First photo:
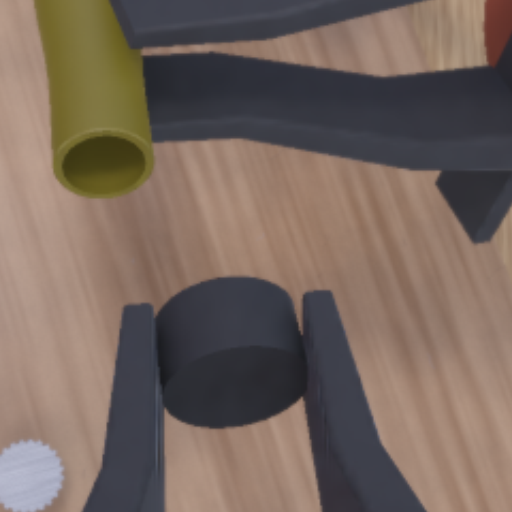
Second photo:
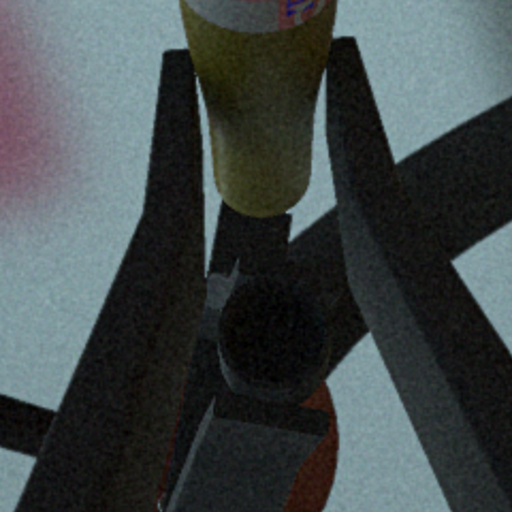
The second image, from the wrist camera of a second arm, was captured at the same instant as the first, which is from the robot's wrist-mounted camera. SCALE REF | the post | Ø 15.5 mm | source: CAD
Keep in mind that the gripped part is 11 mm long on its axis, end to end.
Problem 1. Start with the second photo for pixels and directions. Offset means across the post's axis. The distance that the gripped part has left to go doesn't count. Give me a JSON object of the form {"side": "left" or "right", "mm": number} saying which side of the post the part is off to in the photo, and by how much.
{"side": "right", "mm": 2}
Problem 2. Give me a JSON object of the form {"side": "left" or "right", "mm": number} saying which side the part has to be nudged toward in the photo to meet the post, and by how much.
{"side": "left", "mm": 2}
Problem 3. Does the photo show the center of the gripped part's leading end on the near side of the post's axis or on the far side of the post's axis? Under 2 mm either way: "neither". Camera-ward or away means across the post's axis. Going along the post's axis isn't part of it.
near side
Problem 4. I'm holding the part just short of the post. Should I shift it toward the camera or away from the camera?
I should shift it away from the camera.
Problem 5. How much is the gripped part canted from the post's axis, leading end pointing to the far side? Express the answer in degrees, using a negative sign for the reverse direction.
0
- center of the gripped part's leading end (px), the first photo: [224, 319]
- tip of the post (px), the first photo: [104, 165]
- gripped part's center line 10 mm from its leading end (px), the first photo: [235, 380]
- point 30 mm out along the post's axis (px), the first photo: [119, 326]
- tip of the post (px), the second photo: [262, 172]
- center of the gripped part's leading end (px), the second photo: [274, 329]
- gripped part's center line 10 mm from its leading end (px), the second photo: [274, 349]
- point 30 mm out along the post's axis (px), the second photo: [264, 251]
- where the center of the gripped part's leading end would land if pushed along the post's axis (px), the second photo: [274, 261]
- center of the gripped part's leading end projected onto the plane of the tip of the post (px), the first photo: [197, 172]
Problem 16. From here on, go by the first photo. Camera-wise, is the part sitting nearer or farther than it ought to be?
farther
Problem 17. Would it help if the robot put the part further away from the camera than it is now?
No
